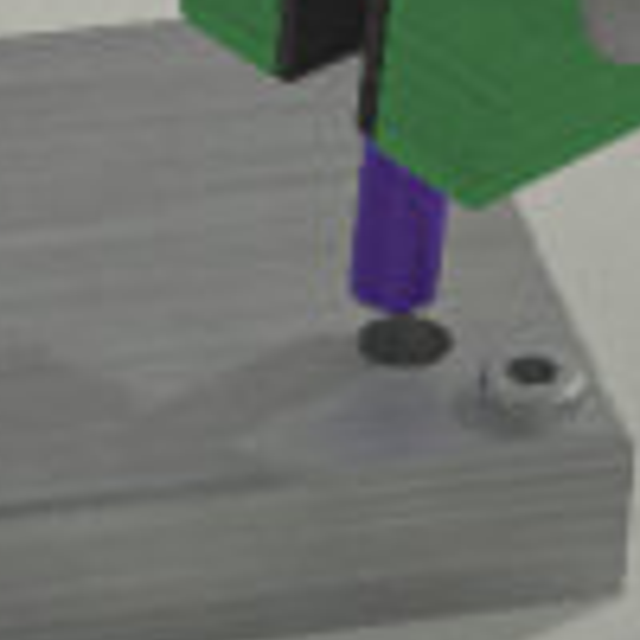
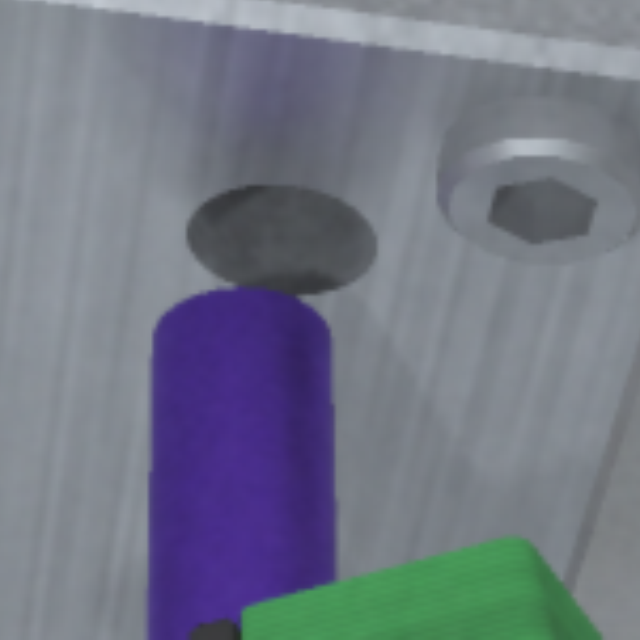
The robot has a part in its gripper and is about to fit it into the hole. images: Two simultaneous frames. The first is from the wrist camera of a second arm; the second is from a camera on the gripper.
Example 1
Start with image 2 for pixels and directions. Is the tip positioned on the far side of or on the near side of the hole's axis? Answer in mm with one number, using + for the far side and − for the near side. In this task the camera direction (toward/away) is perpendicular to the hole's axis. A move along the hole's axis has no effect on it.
0.6
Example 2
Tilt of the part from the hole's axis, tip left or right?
left
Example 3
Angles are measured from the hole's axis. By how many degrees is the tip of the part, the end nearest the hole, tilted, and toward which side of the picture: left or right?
5° to the left
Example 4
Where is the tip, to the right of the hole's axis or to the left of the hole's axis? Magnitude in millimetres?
1.0 mm left
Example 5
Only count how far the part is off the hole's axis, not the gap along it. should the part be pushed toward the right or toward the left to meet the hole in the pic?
toward the right
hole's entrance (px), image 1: [404, 341]
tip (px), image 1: [392, 285]
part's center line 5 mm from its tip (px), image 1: [400, 224]
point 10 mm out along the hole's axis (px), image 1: [407, 212]
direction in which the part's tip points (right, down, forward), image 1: [-0.05, 0.75, 0.66]
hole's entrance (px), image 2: [282, 241]
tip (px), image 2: [241, 342]
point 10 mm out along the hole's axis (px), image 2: [257, 499]
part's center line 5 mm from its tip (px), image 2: [242, 469]
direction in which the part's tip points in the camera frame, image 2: [0.00, -0.67, 0.75]
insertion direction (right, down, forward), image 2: [0.09, -0.70, 0.71]
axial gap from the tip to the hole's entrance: 3.8 mm
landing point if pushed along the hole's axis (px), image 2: [251, 247]
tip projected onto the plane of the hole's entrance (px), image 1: [391, 334]
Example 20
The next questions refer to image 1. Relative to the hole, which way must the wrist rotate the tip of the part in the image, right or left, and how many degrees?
Right, 5 degrees
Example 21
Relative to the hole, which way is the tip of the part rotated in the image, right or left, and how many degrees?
Left, 5 degrees
